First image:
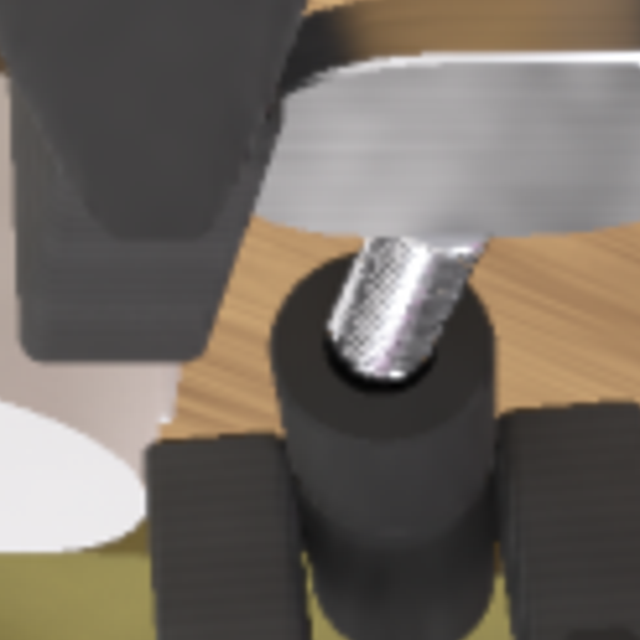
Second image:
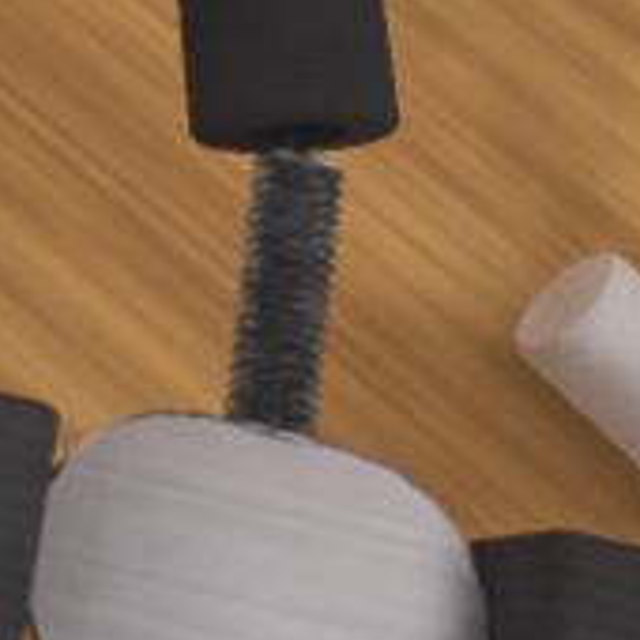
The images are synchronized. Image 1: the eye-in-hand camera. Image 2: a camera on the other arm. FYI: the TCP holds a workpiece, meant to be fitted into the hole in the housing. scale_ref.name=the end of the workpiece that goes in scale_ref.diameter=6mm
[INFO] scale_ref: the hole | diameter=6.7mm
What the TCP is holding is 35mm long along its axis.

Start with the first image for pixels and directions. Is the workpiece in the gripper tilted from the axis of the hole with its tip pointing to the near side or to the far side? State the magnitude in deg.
2° to the far side
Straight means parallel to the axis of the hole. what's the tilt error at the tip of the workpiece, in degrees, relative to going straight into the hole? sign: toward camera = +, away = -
-2°
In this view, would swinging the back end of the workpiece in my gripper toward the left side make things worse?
No
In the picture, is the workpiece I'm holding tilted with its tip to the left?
Yes
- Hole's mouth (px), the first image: (381, 344)
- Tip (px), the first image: (379, 334)
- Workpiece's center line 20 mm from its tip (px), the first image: (457, 178)
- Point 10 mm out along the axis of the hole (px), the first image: (374, 268)
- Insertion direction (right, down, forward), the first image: [0.22, 0.49, 0.84]
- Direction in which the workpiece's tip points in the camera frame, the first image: [0.00, 0.47, 0.88]
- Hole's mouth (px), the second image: (293, 135)
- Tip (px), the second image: (298, 165)
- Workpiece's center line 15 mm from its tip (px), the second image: (271, 405)
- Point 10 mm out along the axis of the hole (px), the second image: (311, 295)
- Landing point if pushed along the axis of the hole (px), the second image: (295, 134)
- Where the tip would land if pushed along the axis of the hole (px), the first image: (381, 348)
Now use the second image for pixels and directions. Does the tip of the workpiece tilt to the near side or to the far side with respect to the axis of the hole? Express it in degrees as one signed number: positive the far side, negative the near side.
+6
